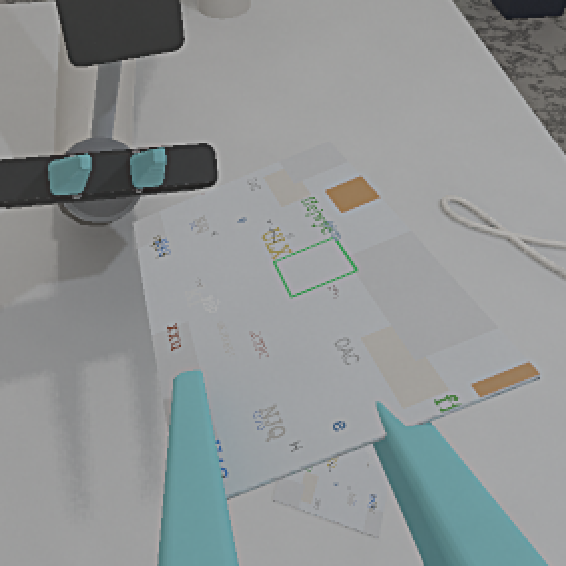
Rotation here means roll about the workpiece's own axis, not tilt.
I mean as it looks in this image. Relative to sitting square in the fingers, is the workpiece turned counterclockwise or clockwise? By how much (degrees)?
Counterclockwise, 15°
